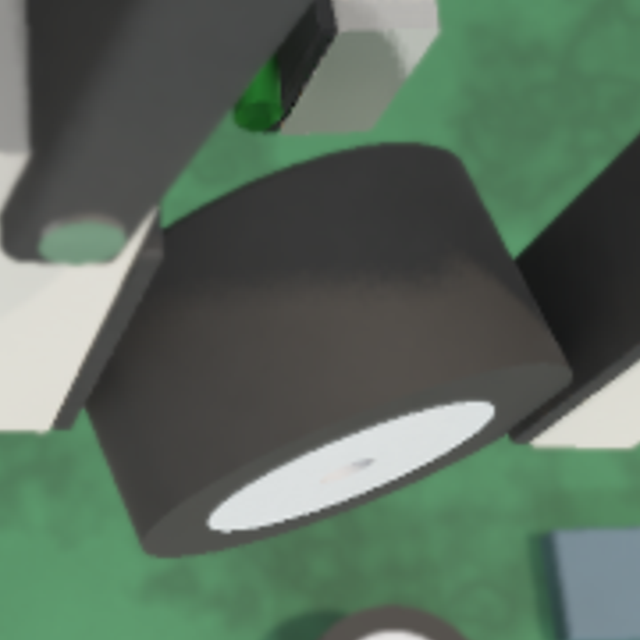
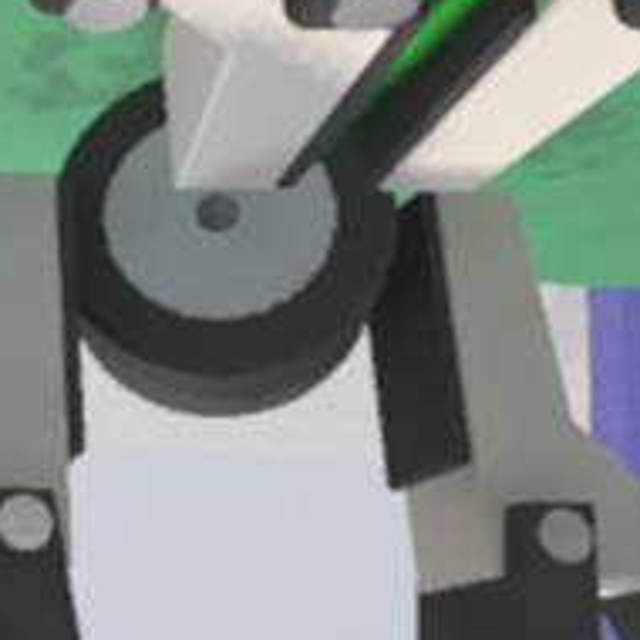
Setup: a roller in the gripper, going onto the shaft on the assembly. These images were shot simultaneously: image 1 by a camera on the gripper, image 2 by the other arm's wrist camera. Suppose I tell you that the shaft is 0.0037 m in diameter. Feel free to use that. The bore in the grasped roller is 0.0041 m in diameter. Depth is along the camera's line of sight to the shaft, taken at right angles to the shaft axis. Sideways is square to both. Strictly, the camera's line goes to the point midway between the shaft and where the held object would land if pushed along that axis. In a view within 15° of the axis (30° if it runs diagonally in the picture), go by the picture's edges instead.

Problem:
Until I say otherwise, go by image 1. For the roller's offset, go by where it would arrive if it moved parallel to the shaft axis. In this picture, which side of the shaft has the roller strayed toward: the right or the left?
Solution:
It has strayed toward the left.

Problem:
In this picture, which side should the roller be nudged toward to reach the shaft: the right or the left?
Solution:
It should be nudged toward the right.

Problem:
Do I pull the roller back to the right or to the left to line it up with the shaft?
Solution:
right

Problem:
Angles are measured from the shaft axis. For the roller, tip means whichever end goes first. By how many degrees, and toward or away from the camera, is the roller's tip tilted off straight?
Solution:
8 degrees, toward the camera.

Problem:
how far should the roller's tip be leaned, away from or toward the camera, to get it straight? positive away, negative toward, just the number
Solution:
+8°

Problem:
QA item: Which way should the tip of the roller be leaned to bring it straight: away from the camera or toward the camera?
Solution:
The tip should be leaned 8° away from the camera.

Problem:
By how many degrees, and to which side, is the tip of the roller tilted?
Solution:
18° to the left

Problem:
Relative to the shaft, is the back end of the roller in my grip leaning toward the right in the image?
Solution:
Yes

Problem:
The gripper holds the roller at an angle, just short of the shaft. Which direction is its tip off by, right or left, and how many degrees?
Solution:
Left, 18 degrees
